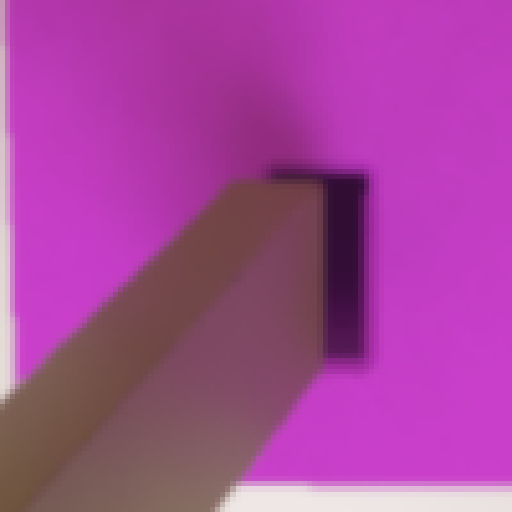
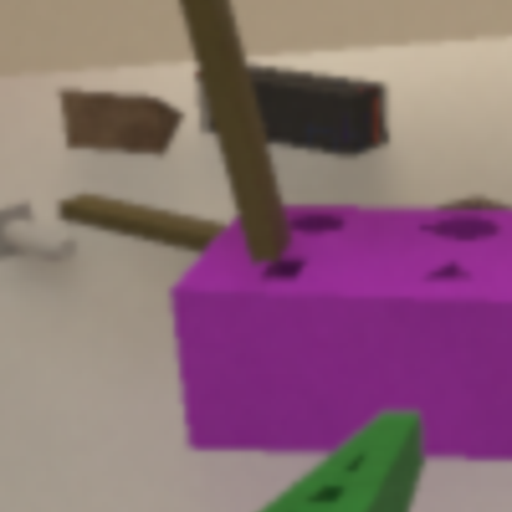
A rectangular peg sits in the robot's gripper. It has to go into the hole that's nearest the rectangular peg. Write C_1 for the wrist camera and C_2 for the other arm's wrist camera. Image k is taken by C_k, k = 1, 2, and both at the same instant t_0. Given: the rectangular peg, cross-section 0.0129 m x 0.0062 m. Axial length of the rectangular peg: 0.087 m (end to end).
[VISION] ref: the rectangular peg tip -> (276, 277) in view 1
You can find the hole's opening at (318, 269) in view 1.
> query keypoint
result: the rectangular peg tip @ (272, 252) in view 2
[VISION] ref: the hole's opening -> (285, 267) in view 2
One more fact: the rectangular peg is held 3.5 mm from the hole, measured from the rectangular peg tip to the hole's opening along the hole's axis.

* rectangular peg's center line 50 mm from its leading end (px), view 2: (211, 22)
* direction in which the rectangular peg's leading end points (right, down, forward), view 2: [0.16, 0.91, 0.39]
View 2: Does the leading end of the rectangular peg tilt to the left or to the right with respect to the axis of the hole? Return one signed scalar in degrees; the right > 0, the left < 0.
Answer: 10
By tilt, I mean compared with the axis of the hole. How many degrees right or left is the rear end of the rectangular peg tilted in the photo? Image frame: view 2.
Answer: 10° left.
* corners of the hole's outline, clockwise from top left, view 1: (269, 173), (367, 173), (366, 364), (269, 363)
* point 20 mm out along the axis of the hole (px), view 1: (312, 351)
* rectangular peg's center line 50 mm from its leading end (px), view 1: (73, 508)
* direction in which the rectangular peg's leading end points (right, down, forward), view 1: [0.30, -0.29, 0.91]
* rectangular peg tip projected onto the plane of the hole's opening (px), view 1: (278, 264)
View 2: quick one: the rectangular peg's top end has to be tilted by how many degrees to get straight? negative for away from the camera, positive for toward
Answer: +3°
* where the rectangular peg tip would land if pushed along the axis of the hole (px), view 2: (273, 266)
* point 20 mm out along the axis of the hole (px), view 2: (278, 180)
